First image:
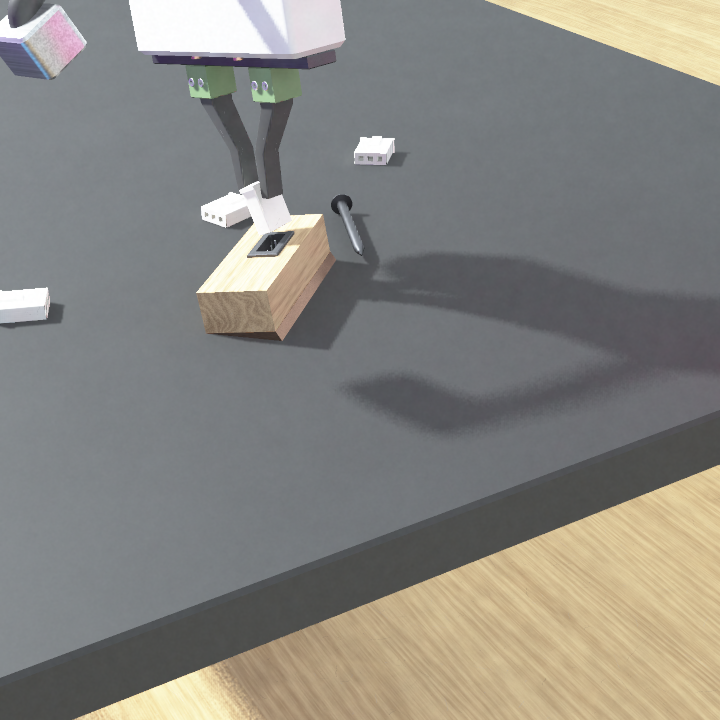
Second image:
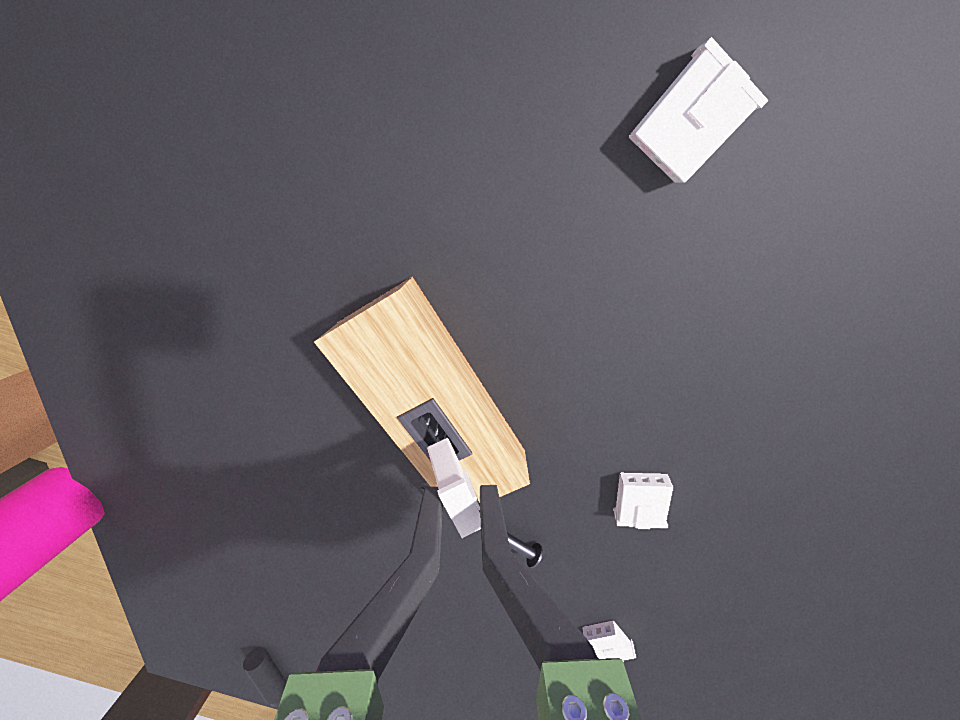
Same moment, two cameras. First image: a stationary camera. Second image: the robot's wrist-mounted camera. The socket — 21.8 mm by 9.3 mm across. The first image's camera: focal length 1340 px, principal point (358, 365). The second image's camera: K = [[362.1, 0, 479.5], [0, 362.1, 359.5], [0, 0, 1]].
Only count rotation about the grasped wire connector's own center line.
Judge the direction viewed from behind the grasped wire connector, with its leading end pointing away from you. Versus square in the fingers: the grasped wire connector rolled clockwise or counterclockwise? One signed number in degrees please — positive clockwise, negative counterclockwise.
-18

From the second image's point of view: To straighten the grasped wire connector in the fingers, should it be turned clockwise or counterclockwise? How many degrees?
Clockwise, 18 deg
